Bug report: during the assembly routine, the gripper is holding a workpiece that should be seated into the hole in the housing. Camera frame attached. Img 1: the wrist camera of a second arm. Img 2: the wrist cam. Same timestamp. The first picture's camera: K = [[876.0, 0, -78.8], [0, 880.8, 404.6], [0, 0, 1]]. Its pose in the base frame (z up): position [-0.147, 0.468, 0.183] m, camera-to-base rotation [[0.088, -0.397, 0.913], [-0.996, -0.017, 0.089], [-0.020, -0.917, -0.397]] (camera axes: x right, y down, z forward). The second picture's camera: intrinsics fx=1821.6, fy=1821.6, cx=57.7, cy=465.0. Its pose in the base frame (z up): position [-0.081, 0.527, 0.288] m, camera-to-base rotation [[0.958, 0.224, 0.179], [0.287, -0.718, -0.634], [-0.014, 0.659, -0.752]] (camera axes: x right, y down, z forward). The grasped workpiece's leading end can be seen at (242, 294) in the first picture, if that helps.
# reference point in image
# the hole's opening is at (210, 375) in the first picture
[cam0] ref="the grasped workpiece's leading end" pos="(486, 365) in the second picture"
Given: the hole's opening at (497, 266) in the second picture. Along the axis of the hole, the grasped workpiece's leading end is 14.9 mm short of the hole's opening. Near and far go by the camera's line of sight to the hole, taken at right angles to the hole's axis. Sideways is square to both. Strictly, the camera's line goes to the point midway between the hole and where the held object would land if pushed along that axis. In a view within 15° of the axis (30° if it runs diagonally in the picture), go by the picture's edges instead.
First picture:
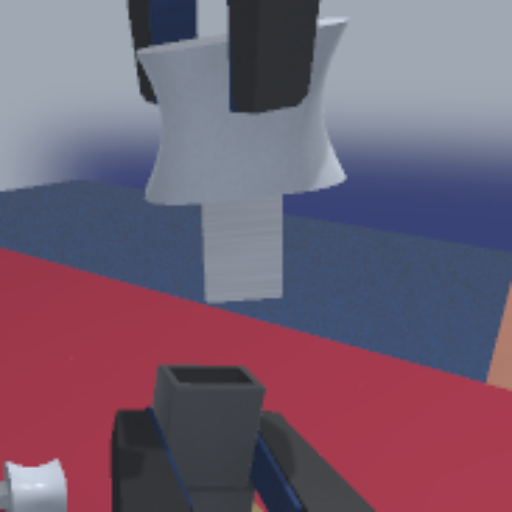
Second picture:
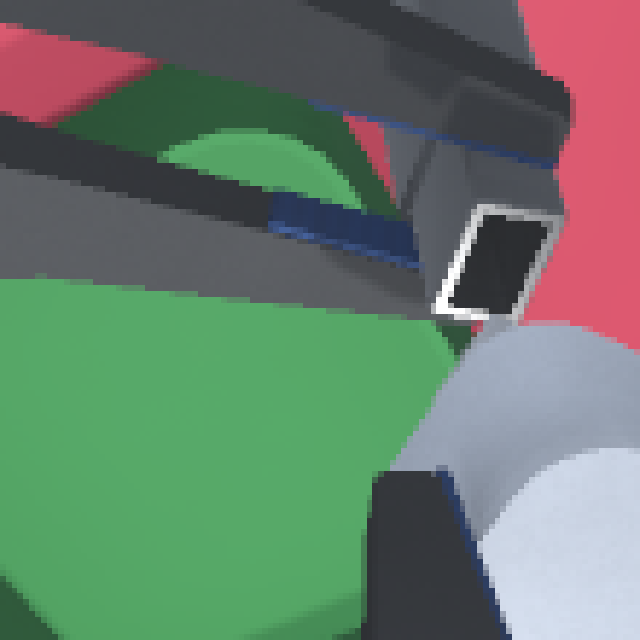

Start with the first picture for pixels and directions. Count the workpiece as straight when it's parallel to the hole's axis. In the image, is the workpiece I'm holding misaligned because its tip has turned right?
Yes
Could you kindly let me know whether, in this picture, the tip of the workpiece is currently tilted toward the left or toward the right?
The tip is tilted toward the right.
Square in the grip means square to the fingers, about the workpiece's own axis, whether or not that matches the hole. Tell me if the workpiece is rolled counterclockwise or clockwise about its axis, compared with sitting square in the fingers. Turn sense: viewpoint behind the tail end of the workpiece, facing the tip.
clockwise
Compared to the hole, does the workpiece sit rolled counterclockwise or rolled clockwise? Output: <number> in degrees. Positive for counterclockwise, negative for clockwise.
-15.4
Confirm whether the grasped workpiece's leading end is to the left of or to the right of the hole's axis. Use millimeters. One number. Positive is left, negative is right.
-2.8
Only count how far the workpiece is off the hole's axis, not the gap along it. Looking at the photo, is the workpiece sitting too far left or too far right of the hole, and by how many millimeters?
Too far right, 2.8 mm
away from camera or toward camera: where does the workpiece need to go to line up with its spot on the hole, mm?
away from camera, 1.9 mm
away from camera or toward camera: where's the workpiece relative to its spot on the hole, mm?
toward camera, 1.9 mm
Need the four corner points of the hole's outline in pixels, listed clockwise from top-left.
(167, 366), (239, 367), (255, 384), (179, 383)
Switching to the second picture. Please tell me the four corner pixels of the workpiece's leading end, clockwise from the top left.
(491, 312), (539, 334), (480, 416), (433, 396)
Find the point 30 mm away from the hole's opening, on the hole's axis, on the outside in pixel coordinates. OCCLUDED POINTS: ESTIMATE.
(544, 458)
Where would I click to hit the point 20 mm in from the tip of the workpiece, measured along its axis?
(534, 475)
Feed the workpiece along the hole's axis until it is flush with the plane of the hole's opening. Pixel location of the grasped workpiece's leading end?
(466, 276)
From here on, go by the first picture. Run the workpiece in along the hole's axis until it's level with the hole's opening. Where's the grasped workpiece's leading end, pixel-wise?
(227, 381)
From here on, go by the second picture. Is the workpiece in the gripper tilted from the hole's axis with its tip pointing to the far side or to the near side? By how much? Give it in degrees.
far side, 8.4°
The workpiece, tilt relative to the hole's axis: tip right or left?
left
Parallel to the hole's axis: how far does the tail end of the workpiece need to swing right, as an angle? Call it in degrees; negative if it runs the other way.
-6.3
